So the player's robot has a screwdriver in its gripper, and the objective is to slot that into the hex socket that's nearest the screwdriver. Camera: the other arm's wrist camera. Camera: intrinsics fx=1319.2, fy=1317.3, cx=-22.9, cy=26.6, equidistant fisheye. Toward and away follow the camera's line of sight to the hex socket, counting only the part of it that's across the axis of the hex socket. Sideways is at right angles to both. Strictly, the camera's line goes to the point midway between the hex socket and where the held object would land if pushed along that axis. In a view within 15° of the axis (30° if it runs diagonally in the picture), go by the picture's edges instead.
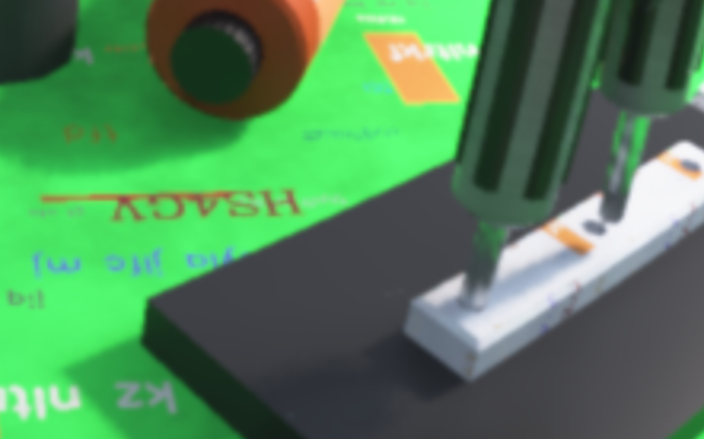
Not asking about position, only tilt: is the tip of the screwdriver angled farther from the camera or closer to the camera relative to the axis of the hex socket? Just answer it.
Farther

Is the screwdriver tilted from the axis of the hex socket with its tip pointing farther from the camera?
Yes

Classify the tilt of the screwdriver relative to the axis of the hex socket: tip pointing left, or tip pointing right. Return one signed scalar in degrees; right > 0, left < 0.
2.6

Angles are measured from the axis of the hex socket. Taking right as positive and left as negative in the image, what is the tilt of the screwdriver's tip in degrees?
2.6°

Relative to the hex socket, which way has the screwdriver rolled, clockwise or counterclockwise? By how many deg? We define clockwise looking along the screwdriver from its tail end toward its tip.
Hard to tell from this view: probably between 17.0 degrees clockwise and 32.0 degrees counterclockwise. A closer look or another angle would help.
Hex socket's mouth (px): (594, 227)
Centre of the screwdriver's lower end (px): (610, 217)
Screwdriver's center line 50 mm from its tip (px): (652, 42)
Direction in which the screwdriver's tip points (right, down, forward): [0.07, 0.86, 0.51]
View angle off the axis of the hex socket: 57.4 degrees
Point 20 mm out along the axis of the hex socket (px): (615, 160)
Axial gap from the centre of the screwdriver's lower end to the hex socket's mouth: 6.7 mm
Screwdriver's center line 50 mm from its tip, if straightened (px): (664, 36)
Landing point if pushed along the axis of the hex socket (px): (602, 239)
